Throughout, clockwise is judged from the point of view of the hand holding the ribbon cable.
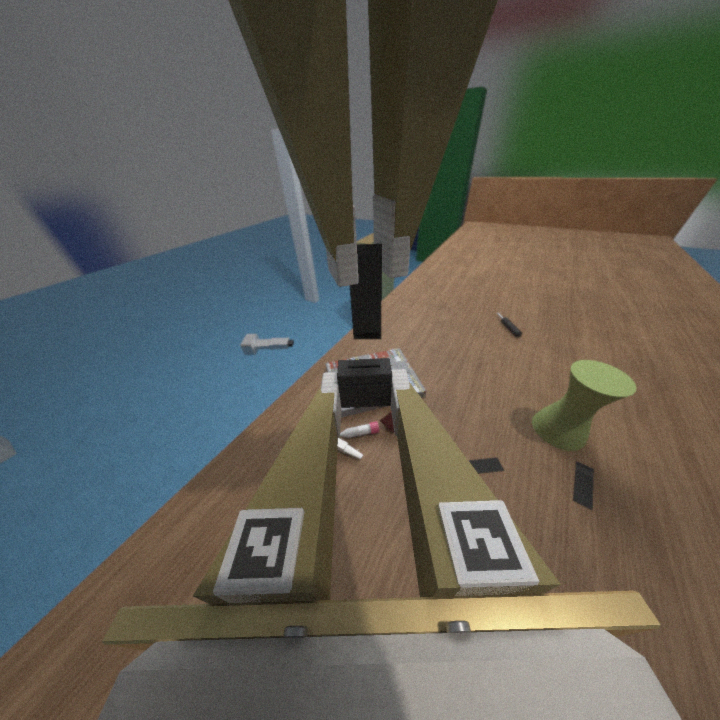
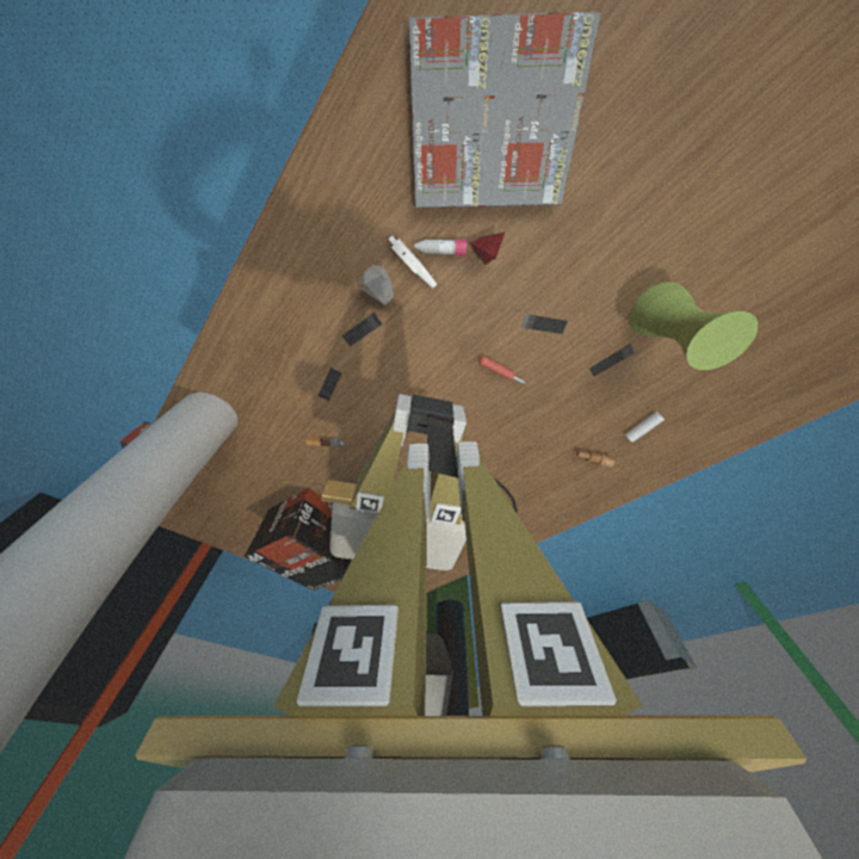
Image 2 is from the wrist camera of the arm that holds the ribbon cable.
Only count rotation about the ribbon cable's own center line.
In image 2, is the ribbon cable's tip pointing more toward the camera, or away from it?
away
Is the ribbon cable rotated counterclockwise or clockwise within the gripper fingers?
clockwise
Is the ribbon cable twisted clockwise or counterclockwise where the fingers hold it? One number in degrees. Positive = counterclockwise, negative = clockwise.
-22
